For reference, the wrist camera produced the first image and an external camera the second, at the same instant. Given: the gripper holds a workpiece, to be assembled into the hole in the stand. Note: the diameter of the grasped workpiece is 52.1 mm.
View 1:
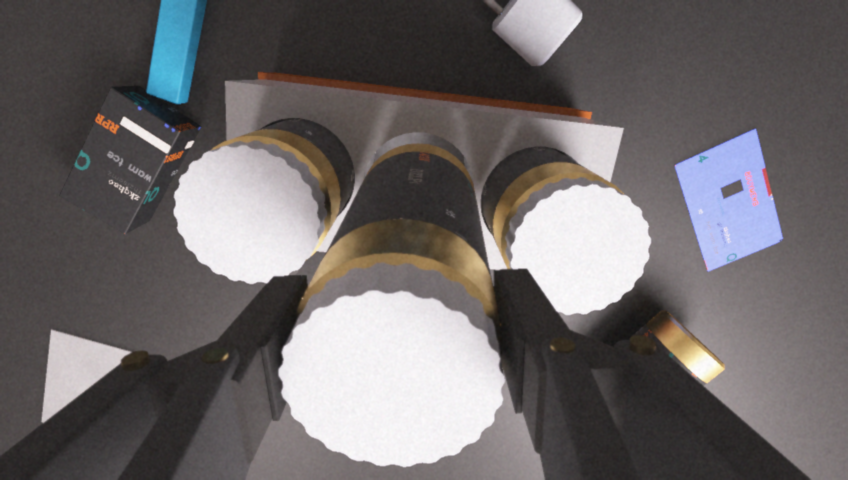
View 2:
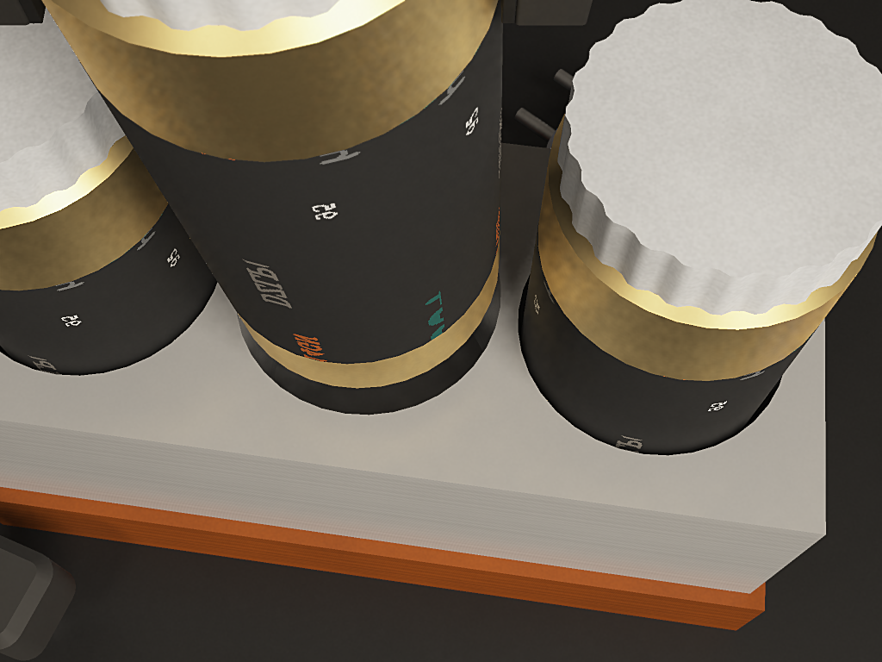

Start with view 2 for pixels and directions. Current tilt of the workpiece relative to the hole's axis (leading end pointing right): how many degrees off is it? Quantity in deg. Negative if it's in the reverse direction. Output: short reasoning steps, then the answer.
Leading end at (365, 262)
50 mm back along its center line: (328, 131)
If it were straight, that would be at (344, 106)
The difference has a component of 18.9 px left
At about 6.6 px/mm, that's 18.9 / 6.6 = 2.9 mm
Its rear end leans asin(2.9 / 50) = 3° that way, so its leading end points right
Answer: 3

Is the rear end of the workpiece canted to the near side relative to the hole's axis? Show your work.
If it were straight, the workpiece would be seen about 29° from end-on
It's seen about 24° from end-on
Its rear end leans 29 - 24 = 5° to the near side, so its leading end points to the far side
Answer: yes

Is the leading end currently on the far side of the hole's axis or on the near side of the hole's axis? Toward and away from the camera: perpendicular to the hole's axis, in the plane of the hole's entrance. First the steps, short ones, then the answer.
View 2: leading end at (365, 262), hole at (368, 290)
View 1: leading end at (418, 198), hole at (418, 188)
Let g be the gap along the axis, d the offset away from view 2's camera, and s the offset to the right in view 2
s ≈ 0.0 mm
In view 2 it looks 5.4 mm out along the axis: 0.46 g + 0.89 d = 5.4
In view 1 it looks 4.2 mm out along the axis: 0.24 g - 0.95 d - 0.2 s = 4.2
Solving: g = 13.6 mm, d = -1.0 mm
Answer: near side
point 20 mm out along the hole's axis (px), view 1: (418, 199)
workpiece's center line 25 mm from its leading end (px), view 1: (415, 218)
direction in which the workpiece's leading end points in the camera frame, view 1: [0.03, -0.41, 0.91]
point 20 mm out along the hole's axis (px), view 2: (362, 242)
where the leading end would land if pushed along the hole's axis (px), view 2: (369, 294)
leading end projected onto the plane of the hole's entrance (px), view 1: (418, 190)

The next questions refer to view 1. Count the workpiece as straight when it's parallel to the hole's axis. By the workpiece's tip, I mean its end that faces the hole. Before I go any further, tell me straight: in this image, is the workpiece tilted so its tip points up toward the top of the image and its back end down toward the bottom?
Yes

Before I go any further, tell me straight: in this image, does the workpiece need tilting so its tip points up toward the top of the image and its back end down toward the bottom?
No
